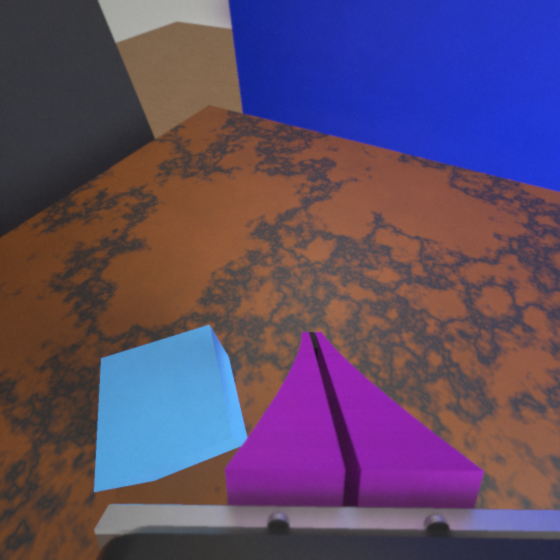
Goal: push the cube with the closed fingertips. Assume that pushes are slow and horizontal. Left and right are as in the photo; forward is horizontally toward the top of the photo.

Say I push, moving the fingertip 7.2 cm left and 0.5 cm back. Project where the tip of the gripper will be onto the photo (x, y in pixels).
[188, 349]

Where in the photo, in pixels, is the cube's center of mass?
[181, 404]

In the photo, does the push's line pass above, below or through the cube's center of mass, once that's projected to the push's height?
Above it

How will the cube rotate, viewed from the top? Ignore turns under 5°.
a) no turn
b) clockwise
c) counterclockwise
c

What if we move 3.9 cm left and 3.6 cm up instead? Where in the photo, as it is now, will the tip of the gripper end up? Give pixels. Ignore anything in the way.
[235, 312]

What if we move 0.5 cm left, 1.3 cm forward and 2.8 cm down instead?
[299, 337]

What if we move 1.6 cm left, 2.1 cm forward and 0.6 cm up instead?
[283, 304]

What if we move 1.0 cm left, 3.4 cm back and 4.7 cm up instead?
[301, 380]
